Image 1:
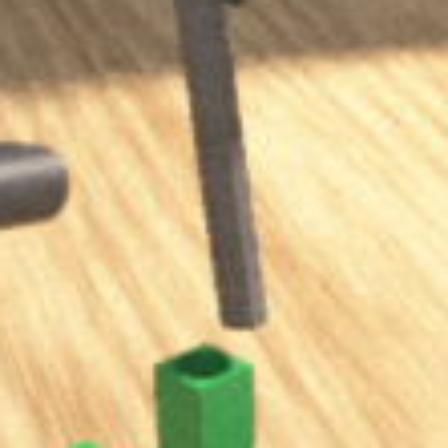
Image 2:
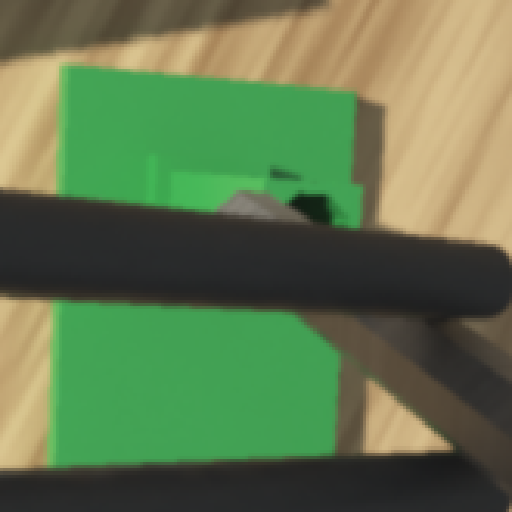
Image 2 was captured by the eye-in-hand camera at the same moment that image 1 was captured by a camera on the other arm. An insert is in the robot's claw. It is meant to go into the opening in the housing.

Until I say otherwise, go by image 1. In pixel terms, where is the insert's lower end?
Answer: (244, 323)
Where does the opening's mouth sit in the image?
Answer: (203, 365)
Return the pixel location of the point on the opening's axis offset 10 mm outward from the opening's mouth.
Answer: (200, 311)
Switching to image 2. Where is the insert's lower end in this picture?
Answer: (247, 226)
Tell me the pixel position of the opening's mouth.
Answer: (311, 234)
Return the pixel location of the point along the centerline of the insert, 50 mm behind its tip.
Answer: (404, 344)
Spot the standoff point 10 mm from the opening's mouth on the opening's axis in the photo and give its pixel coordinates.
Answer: (340, 239)
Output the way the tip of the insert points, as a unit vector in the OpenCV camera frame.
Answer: [-0.38, -0.34, 0.86]
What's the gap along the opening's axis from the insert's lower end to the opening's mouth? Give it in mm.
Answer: 4.7 mm
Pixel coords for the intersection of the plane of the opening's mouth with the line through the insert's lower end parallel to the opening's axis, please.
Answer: (235, 224)
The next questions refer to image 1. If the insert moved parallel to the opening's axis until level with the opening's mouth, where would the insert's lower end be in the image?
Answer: (245, 348)
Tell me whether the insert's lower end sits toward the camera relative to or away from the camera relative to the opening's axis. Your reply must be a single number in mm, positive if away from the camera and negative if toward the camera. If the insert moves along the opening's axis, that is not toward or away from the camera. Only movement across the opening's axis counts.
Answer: 5.6
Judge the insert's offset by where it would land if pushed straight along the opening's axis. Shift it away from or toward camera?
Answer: Toward
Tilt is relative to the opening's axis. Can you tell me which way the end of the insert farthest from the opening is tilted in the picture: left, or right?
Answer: Left
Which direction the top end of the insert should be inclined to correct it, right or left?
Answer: It should be inclined to the right.
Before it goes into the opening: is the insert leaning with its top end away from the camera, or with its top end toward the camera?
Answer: away
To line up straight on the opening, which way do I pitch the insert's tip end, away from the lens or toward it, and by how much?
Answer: Away from the lens, 7°
